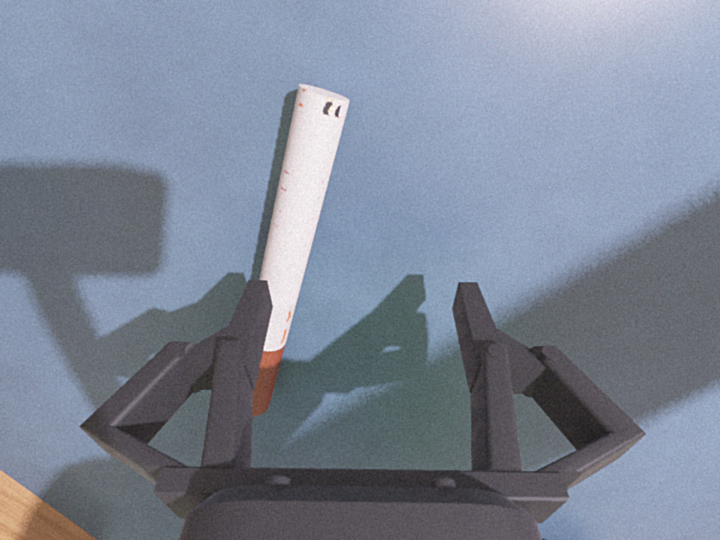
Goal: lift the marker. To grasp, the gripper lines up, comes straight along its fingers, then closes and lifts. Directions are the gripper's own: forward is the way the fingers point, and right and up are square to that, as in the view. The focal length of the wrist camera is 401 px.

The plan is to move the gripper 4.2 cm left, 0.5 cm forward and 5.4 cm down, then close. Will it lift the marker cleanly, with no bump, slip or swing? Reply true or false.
true

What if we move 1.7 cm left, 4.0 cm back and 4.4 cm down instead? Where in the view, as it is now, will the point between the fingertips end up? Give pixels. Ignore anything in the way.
[313, 459]
